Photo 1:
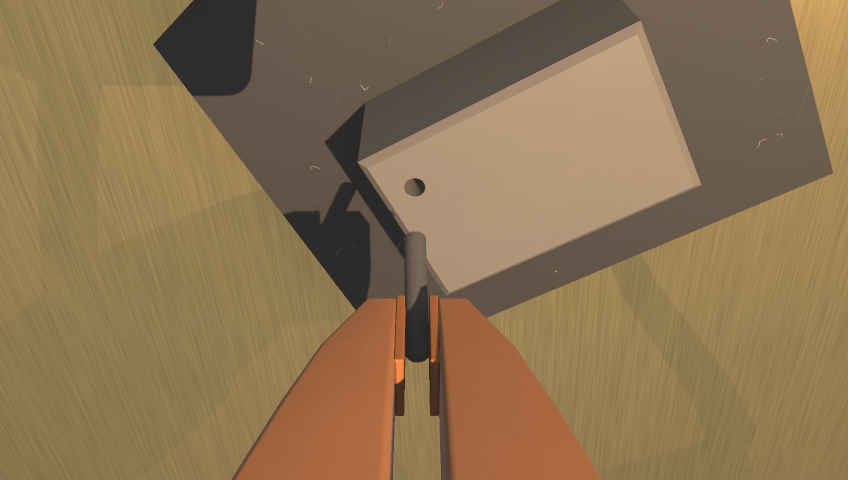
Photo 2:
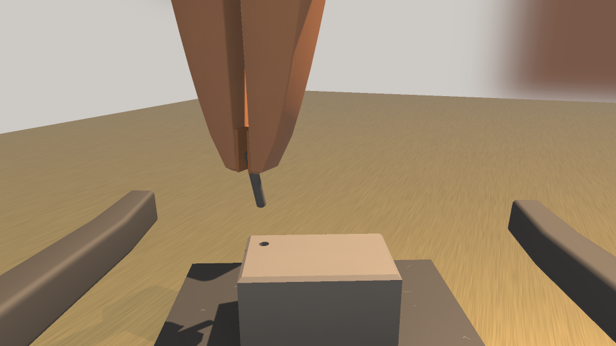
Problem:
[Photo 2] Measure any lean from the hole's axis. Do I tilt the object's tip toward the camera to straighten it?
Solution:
Yes.

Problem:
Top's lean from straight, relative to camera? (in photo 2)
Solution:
16° toward the camera.

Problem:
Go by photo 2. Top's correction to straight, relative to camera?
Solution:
16° away from the camera.

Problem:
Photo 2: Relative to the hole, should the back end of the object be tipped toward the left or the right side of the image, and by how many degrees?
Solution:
Toward the right side, 9 degrees

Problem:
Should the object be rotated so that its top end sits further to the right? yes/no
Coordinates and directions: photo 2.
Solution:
yes
